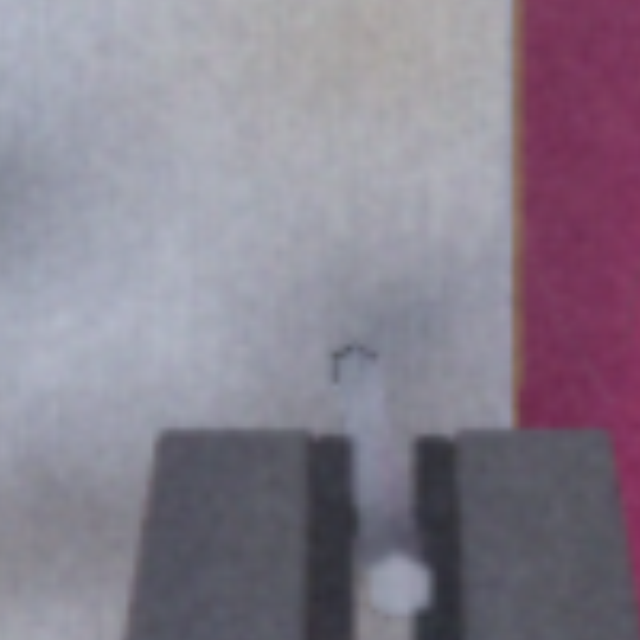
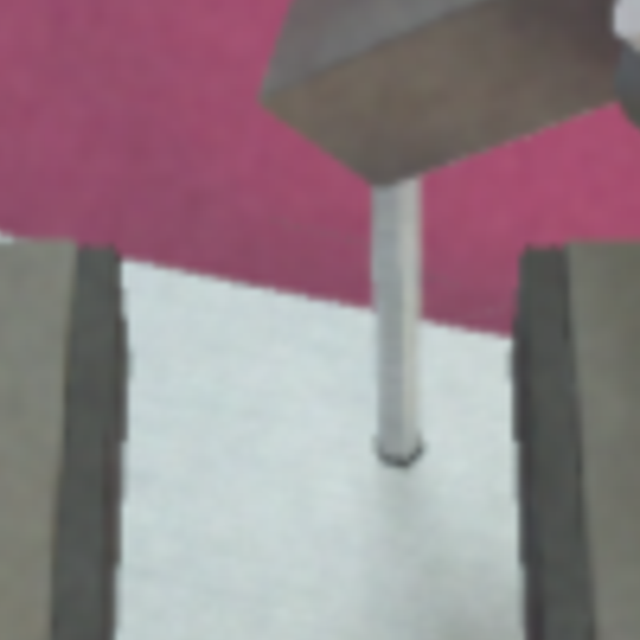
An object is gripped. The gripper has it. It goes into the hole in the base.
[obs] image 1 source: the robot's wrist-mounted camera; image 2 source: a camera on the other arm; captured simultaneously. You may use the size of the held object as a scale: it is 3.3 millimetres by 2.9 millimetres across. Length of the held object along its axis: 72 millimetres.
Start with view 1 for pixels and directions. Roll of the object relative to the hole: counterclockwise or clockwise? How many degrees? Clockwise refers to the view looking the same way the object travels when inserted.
Unclear from this view: probably between 9° clockwise and 26° counterclockwise. A closer look or another angle would help.
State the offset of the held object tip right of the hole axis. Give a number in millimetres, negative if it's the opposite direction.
0.1
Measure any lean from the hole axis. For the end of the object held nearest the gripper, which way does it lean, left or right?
right
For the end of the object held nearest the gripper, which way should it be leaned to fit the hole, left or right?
left
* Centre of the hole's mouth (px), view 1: [353, 371]
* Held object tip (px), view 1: [355, 370]
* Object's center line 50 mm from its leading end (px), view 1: [379, 498]
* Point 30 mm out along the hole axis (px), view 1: [348, 438]
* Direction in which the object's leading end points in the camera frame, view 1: [-0.04, -0.15, 0.99]
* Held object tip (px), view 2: [398, 443]
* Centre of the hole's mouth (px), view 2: [399, 446]
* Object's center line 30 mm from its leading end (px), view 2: [394, 215]
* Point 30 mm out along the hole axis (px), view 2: [391, 233]
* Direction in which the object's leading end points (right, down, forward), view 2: [0.04, 0.59, 0.80]
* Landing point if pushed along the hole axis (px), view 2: [398, 444]
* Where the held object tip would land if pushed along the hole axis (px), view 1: [355, 369]
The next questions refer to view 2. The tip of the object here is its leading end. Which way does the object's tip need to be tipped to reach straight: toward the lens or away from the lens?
Away from the lens, by 2°.
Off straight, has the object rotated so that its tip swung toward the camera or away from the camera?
Toward the camera
